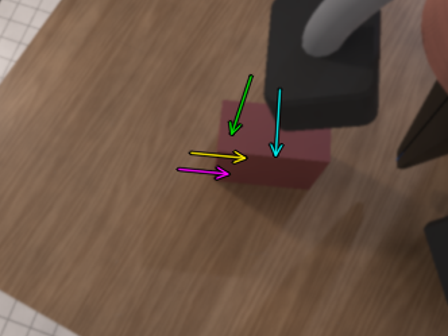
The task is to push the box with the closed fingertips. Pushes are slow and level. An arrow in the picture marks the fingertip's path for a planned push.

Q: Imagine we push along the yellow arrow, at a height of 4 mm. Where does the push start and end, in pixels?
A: From (190, 152) to (245, 158)

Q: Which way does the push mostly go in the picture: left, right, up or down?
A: right

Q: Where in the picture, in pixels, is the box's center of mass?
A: (268, 147)

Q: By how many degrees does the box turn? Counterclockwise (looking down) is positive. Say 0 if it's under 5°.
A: 0
